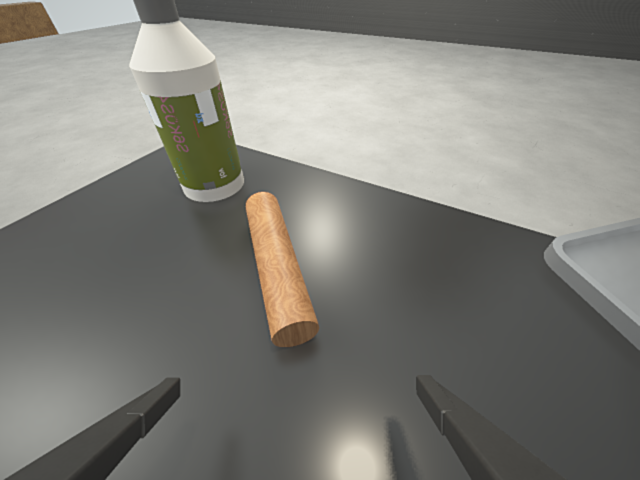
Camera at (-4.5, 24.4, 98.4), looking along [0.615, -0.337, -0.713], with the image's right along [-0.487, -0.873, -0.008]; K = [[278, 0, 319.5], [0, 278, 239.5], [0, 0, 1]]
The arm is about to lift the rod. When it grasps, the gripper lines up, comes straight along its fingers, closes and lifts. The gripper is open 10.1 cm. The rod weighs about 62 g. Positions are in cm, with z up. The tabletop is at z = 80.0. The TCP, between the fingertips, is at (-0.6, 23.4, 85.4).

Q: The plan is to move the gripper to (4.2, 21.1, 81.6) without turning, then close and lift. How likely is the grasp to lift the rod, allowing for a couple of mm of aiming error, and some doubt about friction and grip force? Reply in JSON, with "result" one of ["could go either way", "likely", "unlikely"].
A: {"result": "likely"}

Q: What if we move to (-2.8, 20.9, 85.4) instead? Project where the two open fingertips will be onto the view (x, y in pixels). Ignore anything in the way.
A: (253, 405) and (499, 403)

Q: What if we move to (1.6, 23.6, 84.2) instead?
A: (179, 354) and (377, 352)

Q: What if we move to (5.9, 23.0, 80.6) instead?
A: (195, 318) and (339, 317)

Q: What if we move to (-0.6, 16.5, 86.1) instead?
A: (321, 308) and (524, 306)
